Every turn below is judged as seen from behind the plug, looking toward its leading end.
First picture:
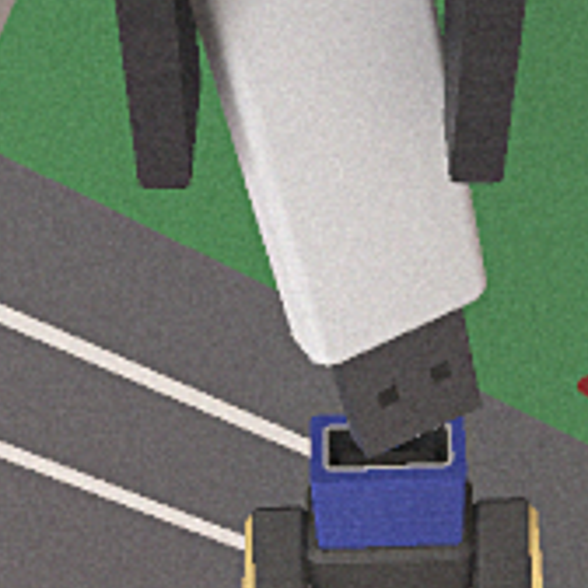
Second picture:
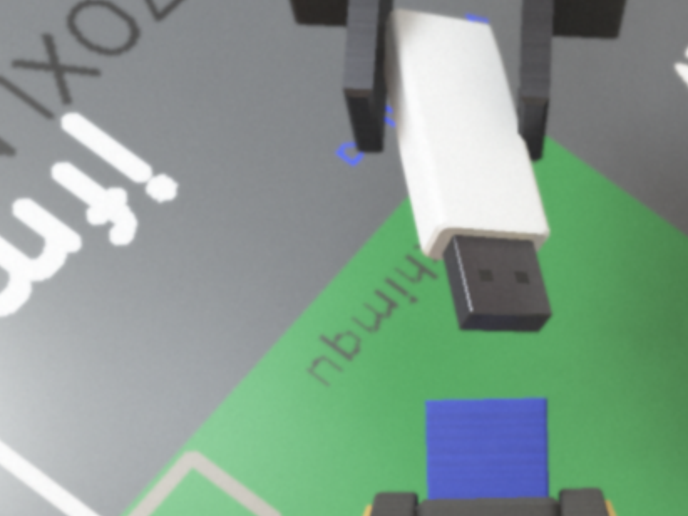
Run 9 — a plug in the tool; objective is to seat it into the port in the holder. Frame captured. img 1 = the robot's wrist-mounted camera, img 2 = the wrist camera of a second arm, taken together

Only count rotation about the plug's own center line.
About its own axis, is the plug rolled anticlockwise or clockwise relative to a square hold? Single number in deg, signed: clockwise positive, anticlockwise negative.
-22
